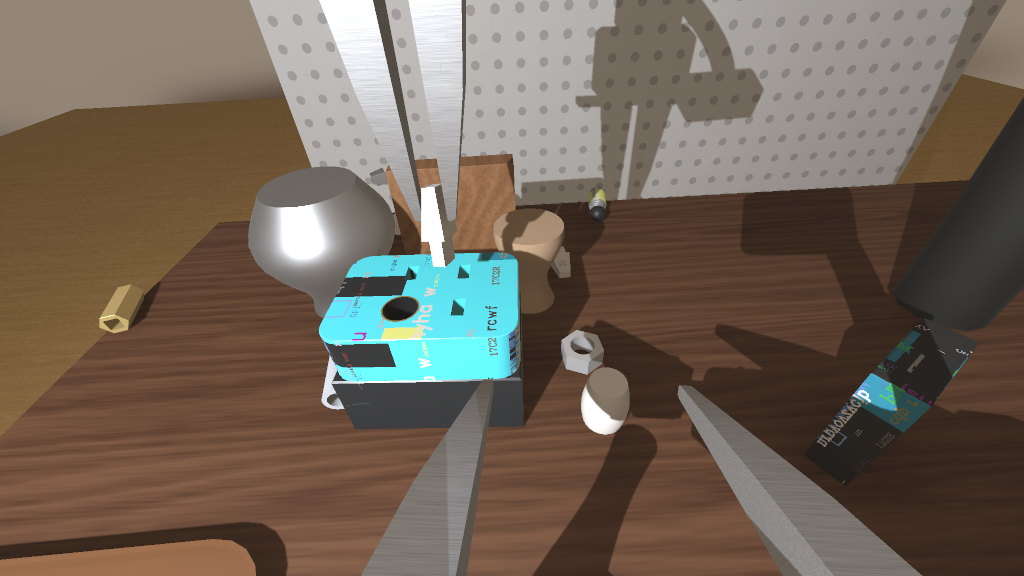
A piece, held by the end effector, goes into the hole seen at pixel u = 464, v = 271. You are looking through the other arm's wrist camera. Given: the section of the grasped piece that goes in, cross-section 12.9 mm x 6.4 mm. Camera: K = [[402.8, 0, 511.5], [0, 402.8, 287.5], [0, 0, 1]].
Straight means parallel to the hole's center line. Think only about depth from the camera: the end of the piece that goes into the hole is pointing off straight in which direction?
Toward the camera

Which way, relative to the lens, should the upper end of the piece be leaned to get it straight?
Toward the lens

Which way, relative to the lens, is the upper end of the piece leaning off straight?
Away from the lens

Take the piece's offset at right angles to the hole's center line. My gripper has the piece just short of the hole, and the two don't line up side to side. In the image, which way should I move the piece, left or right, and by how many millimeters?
Right, 10 mm

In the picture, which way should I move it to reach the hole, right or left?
right

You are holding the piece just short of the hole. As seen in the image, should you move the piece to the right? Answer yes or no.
Yes

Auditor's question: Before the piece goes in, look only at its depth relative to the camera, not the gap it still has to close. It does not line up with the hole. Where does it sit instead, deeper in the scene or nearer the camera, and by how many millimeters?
Nearer the camera, 21 mm

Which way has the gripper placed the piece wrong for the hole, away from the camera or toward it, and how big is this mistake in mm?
Toward the camera, 21 mm.

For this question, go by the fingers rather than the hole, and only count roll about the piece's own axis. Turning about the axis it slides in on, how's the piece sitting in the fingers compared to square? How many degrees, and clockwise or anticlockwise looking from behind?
13.5 degrees clockwise

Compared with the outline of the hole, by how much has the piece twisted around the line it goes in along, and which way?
Clockwise, 13.1°.
